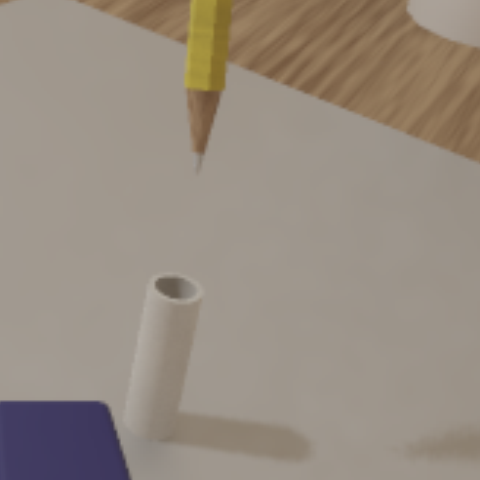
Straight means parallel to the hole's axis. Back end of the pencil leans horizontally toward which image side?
Left
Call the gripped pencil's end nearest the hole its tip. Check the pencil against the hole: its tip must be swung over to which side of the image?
Left
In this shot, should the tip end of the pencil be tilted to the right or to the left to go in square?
It should be tilted to the left.
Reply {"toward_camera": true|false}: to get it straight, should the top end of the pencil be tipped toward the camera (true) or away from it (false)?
{"toward_camera": true}
